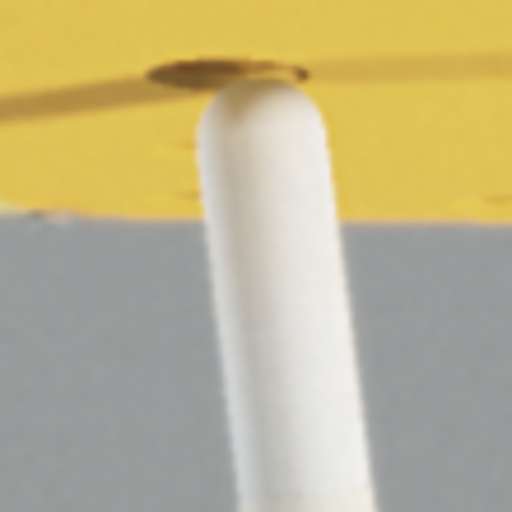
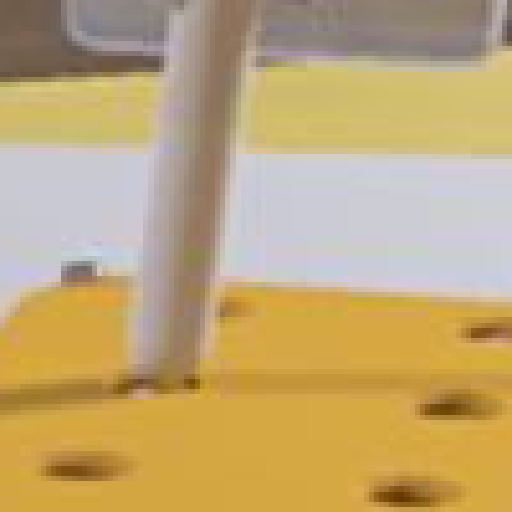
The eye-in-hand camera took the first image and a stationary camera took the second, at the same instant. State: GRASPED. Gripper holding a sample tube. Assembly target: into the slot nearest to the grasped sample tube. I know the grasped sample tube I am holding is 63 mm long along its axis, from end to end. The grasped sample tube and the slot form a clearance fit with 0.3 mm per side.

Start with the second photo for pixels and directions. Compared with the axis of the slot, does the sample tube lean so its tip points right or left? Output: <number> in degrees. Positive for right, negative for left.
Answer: -7
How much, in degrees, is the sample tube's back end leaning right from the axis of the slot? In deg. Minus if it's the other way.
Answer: 7
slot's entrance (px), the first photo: [227, 75]
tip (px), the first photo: [253, 78]
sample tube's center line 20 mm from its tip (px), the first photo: [286, 345]
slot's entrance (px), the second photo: [146, 381]
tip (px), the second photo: [163, 379]
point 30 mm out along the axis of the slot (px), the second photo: [149, 124]
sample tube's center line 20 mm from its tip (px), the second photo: [187, 211]
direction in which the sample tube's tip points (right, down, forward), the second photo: [-0.19, 0.92, 0.35]
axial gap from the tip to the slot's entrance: 0 mm
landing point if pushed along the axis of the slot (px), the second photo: [163, 382]
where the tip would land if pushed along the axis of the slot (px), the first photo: [253, 75]
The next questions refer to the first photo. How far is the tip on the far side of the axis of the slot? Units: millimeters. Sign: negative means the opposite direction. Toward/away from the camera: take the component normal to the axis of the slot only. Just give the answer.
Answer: 0
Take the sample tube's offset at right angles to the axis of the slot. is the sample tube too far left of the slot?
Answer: no
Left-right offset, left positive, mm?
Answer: -2 mm
